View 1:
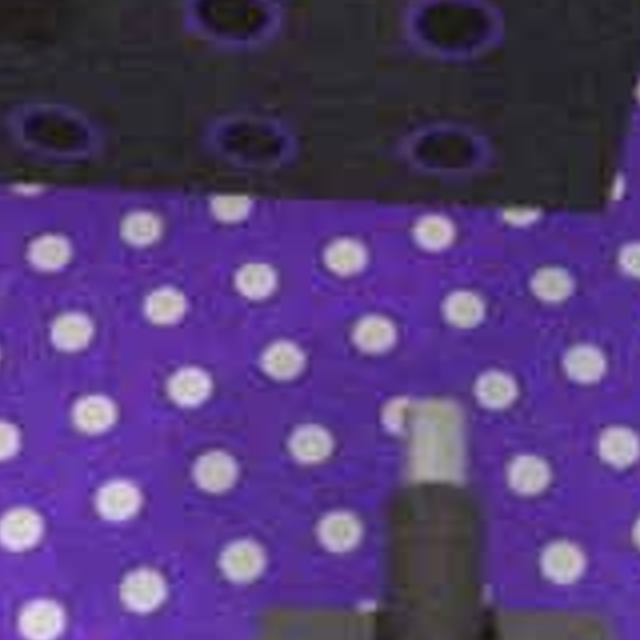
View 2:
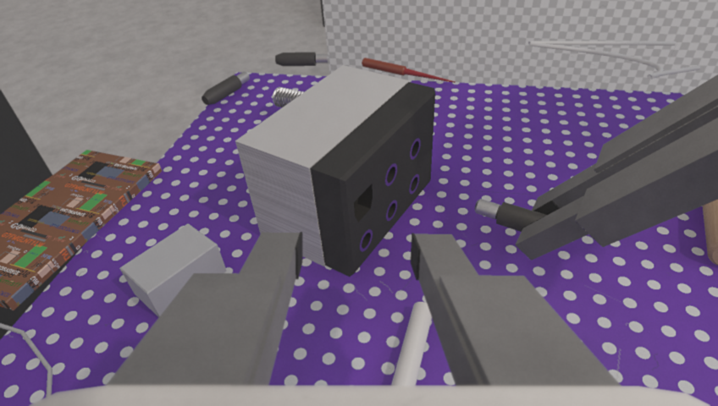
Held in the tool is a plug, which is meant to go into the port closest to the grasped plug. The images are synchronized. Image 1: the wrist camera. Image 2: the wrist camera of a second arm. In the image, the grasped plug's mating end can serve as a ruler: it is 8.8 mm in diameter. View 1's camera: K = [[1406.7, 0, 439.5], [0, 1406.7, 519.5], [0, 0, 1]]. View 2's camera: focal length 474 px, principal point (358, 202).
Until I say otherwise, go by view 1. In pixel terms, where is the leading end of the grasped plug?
(435, 404)
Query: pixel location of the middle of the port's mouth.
(445, 151)
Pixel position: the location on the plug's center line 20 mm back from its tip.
(434, 545)
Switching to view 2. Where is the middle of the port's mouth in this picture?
(414, 184)
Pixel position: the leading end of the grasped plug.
(476, 205)
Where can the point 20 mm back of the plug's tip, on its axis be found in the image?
(510, 216)
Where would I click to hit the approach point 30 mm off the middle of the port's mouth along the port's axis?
(459, 199)
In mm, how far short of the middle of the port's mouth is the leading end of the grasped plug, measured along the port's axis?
40 mm
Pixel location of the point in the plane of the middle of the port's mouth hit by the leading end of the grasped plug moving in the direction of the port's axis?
(414, 184)
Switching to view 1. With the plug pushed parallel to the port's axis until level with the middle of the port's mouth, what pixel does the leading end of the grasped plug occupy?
(445, 151)
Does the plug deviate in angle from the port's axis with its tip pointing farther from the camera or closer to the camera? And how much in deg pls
0°
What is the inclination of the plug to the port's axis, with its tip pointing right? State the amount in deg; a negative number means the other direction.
-2
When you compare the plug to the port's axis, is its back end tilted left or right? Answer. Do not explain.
right
